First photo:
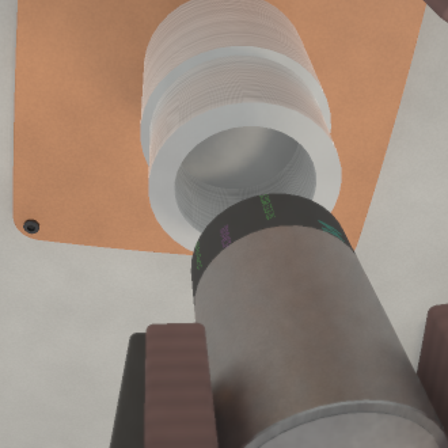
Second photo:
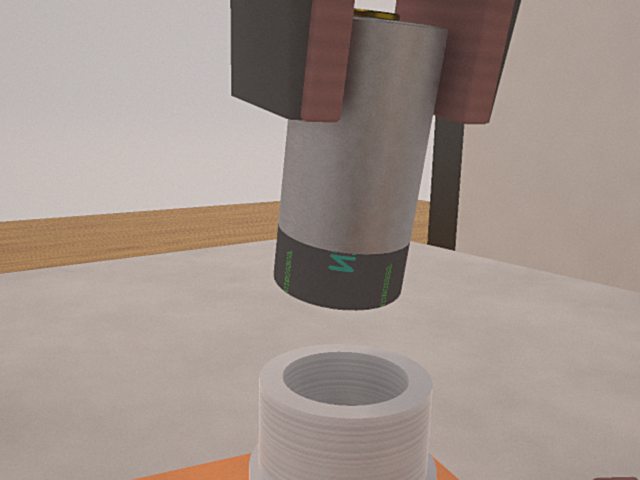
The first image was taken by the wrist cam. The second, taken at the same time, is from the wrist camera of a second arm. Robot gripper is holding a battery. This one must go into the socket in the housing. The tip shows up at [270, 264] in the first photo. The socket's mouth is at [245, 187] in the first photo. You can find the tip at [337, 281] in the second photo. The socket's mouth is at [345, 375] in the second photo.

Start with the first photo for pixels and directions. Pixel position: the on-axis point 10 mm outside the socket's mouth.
[251, 220]

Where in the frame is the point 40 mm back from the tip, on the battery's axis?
[318, 430]

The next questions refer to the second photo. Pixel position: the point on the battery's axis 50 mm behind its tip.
[373, 18]

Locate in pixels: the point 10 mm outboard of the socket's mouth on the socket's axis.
[347, 330]

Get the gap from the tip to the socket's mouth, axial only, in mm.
20 mm

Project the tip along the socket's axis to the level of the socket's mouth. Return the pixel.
[334, 376]

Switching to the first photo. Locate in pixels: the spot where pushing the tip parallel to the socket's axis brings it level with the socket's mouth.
[257, 192]

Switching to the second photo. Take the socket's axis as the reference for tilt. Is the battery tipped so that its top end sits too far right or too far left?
right

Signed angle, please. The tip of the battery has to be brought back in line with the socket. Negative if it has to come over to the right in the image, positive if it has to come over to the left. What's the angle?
-5°

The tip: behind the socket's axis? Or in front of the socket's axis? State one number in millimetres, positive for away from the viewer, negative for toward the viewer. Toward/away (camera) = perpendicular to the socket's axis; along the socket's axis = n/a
0

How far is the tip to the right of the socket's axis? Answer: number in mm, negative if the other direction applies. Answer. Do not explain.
-2

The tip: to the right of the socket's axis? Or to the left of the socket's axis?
left

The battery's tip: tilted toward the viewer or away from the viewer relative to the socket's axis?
away

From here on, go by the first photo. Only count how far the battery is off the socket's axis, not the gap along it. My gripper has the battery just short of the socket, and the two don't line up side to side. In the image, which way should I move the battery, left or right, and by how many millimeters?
Left, 2 mm

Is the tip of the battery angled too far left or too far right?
Too far left
